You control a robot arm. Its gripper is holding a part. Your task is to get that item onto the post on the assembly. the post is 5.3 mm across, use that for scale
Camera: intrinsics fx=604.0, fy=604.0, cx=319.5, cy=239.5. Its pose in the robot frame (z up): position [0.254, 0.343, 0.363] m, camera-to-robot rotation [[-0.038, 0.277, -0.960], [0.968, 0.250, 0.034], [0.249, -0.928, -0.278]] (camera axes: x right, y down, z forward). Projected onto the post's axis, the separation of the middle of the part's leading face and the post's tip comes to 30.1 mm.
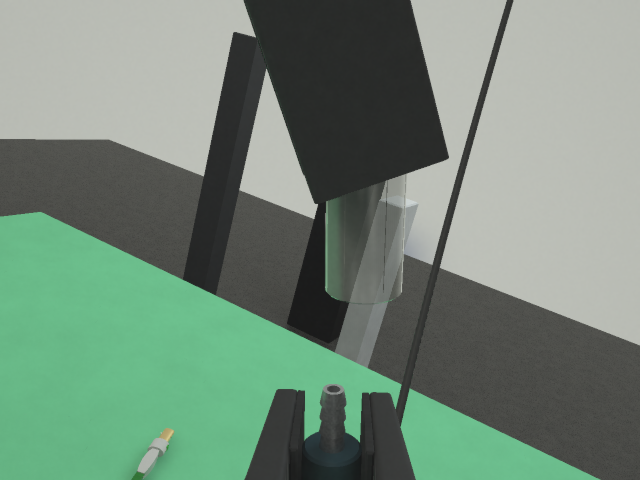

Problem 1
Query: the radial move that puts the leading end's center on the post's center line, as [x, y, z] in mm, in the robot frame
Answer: [-25.0, -3.7, -0.9]
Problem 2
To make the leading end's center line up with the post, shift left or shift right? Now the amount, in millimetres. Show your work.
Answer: Leading end at (363, 290), post at (333, 389)
Gap along the axis ≈ 30.1 mm
Pushed straight on, it lands at (355, 472)
Its miss has a component of 24.7 px right
Scale that way ≈ 5.74 px/mm
Offset = 24.7 / 5.74 = 4.3 mm
So: 4.3 mm left
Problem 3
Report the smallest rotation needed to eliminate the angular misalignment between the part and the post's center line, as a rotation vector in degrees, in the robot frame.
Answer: [-1, 0, 0]
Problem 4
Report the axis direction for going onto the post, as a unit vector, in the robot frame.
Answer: [0.00, 0.23, -0.97]
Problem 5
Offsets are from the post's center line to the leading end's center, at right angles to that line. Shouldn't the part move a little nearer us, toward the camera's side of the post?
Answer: No
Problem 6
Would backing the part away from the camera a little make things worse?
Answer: No
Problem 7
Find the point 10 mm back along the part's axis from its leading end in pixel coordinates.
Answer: (365, 221)
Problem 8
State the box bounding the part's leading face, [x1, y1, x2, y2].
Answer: [325, 277, 401, 305]
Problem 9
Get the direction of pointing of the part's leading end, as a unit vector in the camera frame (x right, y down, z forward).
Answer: [0.00, 0.96, 0.28]
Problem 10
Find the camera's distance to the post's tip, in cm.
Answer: 12.1 cm
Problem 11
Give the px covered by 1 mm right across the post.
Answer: 5.1
